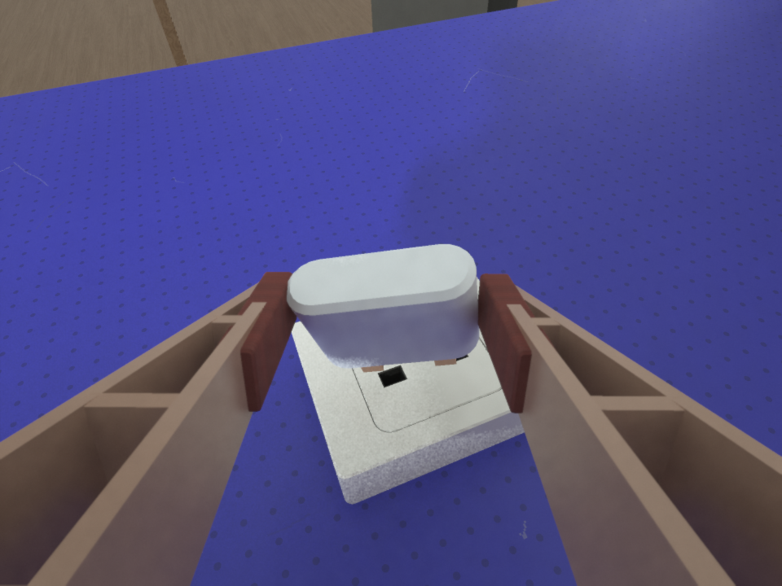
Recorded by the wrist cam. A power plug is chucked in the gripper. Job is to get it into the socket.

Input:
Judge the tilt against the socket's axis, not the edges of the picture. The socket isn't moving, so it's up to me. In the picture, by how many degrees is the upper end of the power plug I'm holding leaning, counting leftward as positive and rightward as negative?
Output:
8°
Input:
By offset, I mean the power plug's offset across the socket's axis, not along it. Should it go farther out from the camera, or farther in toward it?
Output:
Farther out from the camera, 5.5 mm.
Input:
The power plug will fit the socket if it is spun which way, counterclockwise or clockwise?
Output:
counterclockwise
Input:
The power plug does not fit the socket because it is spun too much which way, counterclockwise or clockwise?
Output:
clockwise
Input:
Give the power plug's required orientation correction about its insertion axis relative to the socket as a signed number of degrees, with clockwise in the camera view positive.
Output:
-22°
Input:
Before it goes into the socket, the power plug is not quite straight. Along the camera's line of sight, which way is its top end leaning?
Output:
Toward the camera
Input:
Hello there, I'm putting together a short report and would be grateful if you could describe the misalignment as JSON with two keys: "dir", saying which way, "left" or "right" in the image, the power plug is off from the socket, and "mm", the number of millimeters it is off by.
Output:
{"dir": "left", "mm": 4.5}
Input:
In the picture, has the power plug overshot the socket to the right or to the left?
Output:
It has overshot to the left.
